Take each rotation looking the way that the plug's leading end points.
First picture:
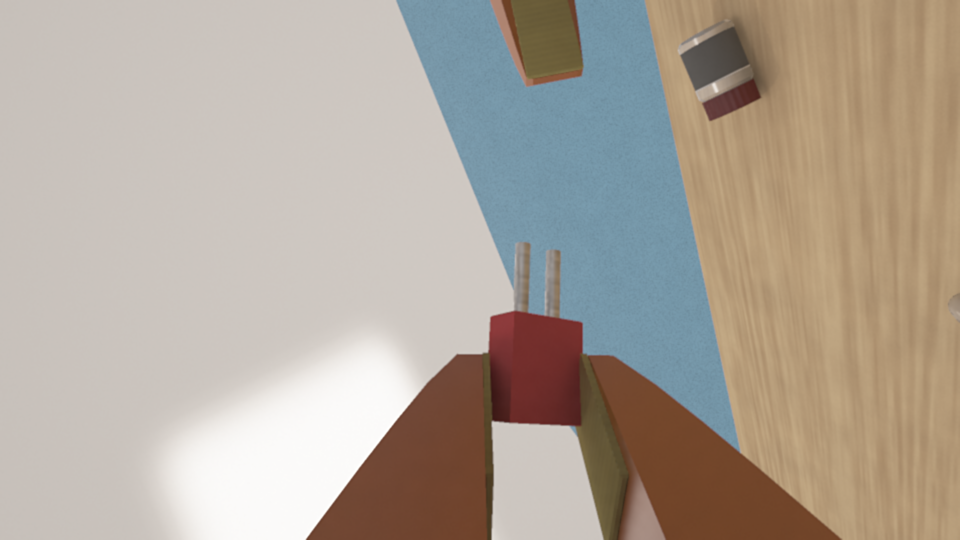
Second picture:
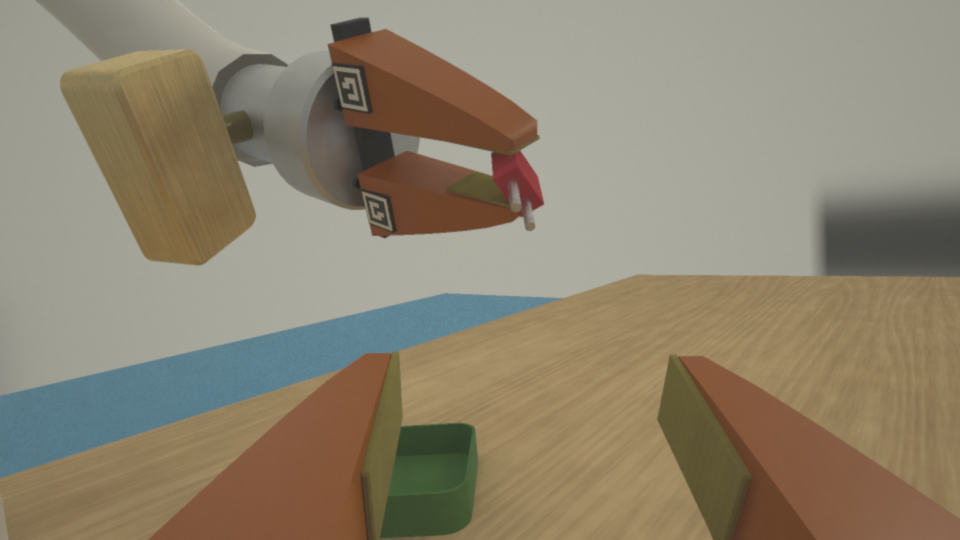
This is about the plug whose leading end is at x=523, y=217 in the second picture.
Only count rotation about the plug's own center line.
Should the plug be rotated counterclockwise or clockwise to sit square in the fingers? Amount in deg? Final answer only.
29° counterclockwise
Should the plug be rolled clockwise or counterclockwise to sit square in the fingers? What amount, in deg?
29° counterclockwise
